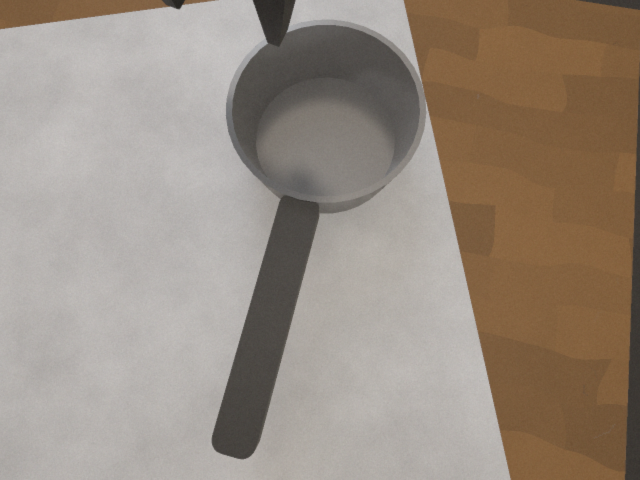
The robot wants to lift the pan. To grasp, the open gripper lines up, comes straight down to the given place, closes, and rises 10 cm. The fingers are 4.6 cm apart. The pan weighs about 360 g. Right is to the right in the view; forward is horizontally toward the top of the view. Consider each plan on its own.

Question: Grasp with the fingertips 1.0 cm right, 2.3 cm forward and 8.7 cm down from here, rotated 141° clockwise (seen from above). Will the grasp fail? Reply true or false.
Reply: true

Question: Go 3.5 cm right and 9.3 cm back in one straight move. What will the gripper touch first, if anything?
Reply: Nothing
